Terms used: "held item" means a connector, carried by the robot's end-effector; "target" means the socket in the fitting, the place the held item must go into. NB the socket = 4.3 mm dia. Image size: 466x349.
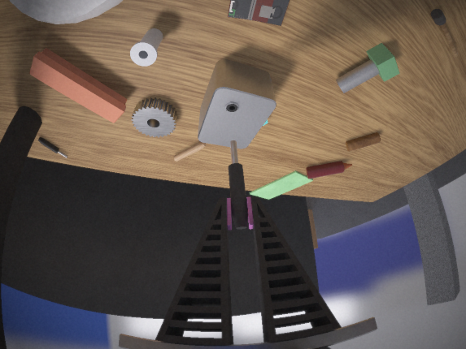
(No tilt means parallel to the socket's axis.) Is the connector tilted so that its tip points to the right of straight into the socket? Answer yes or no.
no
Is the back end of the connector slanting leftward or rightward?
It slants rightward.
